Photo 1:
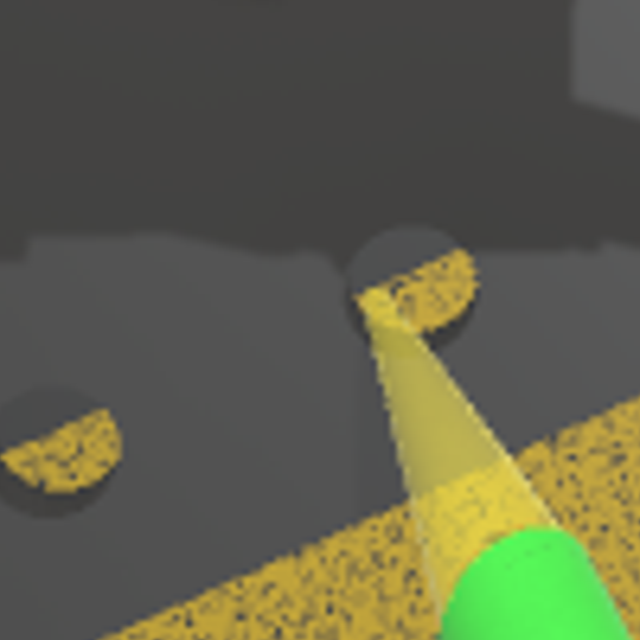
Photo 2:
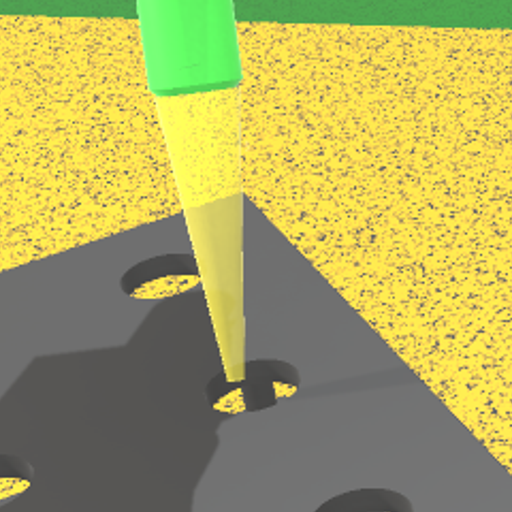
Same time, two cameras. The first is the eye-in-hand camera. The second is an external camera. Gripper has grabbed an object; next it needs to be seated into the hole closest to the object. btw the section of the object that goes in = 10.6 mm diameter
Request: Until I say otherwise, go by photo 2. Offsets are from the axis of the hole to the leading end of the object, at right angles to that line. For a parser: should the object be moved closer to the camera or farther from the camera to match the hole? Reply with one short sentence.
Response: It should be moved farther from the camera.
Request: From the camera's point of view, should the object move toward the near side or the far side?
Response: Toward the far side.
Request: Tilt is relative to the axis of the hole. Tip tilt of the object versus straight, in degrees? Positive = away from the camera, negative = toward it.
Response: -22°
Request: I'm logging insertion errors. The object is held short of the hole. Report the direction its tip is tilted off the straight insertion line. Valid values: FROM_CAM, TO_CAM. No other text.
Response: TO_CAM
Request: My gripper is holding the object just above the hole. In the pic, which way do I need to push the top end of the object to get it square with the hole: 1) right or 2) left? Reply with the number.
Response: 2
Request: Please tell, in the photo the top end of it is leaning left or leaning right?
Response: right
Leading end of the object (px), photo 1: [374, 298]
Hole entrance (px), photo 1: [410, 291]
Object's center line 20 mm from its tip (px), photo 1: [443, 448]
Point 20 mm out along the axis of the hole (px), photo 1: [385, 451]
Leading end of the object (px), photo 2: [236, 379]
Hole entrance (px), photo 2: [252, 385]
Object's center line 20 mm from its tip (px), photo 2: [214, 221]
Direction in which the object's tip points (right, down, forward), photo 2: [0.12, 0.99, 0.08]
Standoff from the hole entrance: 0.0029 m
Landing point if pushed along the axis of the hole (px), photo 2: [240, 399]
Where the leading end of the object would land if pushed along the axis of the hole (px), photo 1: [378, 277]
